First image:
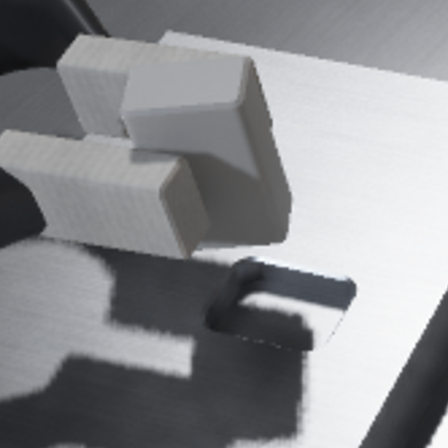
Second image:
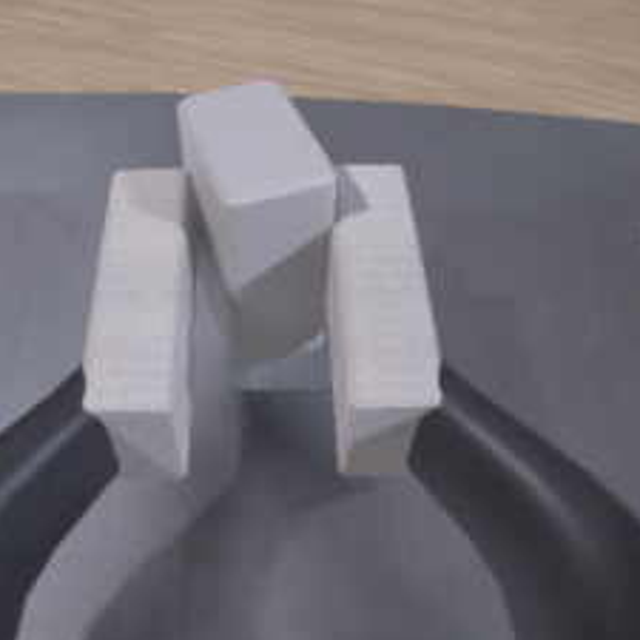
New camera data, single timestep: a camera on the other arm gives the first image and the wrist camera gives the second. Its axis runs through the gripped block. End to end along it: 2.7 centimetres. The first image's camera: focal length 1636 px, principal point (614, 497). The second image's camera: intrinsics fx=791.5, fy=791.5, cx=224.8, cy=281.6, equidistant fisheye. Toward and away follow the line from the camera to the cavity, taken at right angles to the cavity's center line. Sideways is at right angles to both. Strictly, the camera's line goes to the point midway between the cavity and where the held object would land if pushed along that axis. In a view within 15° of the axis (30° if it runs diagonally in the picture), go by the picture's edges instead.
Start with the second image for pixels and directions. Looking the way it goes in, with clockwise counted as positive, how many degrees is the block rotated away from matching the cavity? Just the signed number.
-22
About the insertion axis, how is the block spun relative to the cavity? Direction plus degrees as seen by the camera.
CCW 22°
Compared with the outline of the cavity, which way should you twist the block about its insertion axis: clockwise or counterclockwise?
Twist it clockwise.
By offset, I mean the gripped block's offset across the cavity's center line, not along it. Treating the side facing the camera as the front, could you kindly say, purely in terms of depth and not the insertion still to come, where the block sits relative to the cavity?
In front of it
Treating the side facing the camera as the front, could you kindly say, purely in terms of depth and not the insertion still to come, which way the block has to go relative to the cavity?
Toward the back
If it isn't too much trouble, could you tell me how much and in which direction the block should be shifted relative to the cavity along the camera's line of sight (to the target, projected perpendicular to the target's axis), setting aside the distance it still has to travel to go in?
7 mm away from the camera
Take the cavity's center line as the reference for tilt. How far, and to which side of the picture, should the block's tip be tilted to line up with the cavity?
2° to the left
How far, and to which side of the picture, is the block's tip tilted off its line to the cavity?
2° to the right
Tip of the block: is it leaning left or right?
Right.
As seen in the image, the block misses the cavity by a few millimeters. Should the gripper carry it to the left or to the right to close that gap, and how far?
To the right, 4 mm
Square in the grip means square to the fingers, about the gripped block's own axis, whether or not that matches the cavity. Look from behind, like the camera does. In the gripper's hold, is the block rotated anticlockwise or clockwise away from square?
It's rotated anticlockwise by 19 degrees.
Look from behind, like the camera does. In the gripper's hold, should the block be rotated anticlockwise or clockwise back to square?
It should be rotated clockwise by 19 degrees.
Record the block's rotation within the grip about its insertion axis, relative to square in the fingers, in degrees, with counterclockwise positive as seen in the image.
+19°
